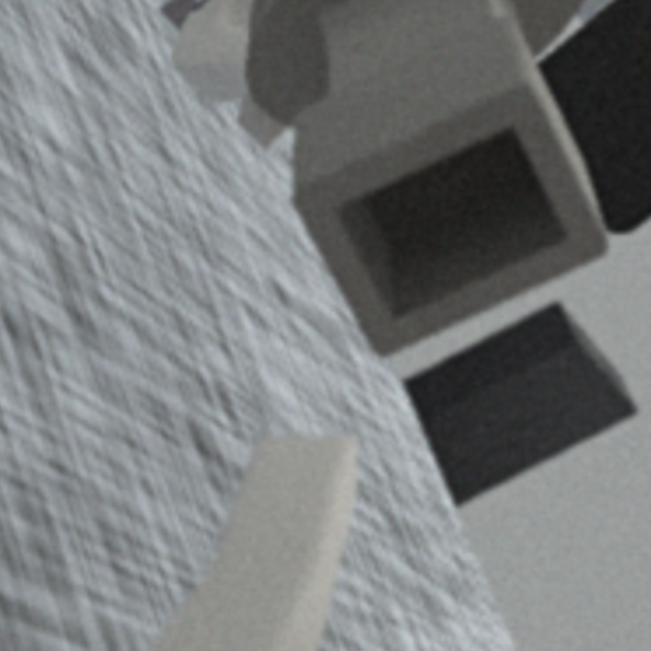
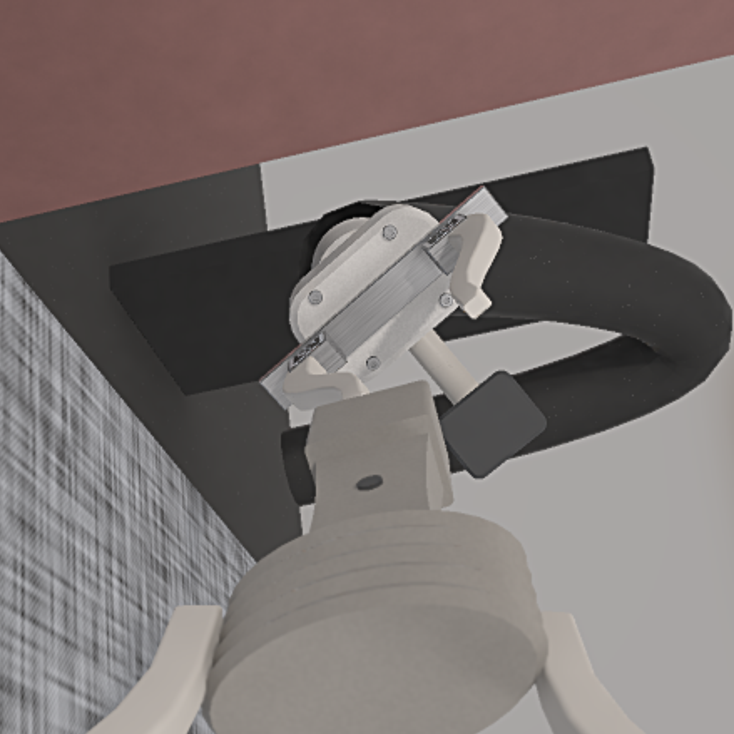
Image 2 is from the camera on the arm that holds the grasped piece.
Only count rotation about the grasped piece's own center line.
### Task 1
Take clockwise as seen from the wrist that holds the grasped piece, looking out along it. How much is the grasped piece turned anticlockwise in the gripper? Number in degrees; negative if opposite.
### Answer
16.2
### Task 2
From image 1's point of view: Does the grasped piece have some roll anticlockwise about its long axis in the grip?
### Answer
No
